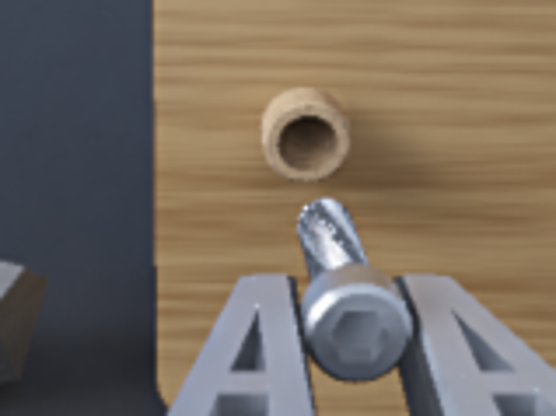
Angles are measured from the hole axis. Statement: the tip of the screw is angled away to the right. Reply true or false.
false
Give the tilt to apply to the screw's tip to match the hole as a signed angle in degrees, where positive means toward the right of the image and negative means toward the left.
+2°
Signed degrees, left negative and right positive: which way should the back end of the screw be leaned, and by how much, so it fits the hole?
-2°
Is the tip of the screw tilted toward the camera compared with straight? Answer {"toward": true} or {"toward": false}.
{"toward": false}
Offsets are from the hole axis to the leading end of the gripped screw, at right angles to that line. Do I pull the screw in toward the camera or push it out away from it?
Pull it in toward the camera, 2.8 mm.
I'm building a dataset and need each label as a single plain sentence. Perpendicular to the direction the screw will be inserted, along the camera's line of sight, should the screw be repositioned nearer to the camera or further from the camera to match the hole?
It should be repositioned nearer to the camera.
